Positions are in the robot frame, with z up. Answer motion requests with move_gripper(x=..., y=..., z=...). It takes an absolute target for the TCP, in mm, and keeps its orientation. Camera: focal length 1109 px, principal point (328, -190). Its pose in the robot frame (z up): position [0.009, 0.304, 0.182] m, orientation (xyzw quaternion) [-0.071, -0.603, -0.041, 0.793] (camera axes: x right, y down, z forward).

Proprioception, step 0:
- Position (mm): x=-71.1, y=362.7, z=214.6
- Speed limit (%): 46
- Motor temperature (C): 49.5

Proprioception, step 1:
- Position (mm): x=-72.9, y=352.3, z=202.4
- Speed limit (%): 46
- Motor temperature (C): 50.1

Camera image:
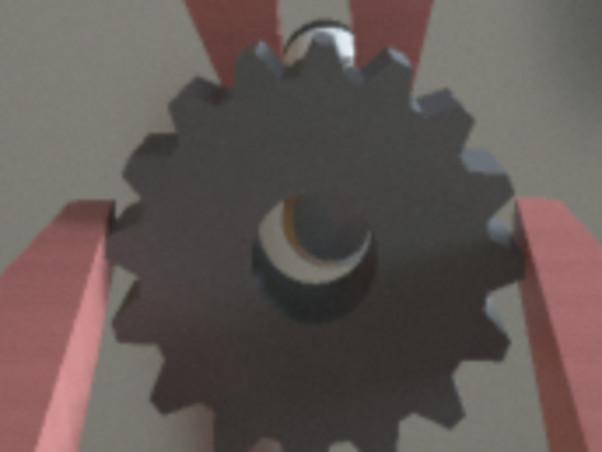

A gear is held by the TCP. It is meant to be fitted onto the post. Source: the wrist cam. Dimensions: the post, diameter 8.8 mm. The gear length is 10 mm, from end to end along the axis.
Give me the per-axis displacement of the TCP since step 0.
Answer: x=-1.8, y=-10.4, z=-12.2
